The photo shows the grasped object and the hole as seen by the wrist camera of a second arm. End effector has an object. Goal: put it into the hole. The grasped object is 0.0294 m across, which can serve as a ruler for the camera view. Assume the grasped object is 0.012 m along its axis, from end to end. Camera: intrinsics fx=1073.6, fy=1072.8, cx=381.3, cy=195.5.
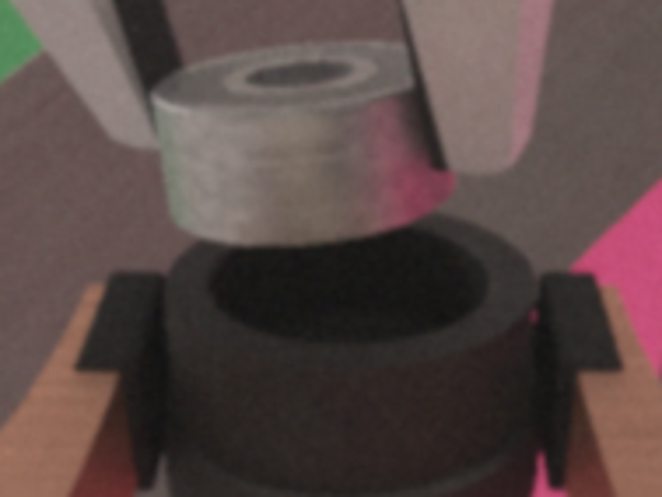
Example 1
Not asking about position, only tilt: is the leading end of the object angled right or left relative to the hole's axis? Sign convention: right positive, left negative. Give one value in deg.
4.7

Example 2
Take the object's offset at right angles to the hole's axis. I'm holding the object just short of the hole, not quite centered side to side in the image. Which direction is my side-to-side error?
Leftward.

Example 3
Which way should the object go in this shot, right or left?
It should go right.
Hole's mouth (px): [350, 273]
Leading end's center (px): [313, 190]
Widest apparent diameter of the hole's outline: 279 px
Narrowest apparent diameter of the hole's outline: 123 px
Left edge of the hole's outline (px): [211, 276]
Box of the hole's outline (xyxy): [210, 219, 490, 341]
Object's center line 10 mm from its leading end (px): [302, 96]
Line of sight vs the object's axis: 71.1°
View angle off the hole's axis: 64.1°
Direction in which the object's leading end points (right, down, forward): [0.08, 0.94, 0.33]
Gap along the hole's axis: 9.8 mm
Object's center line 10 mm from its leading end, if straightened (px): [311, 97]
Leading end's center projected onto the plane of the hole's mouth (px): [315, 275]
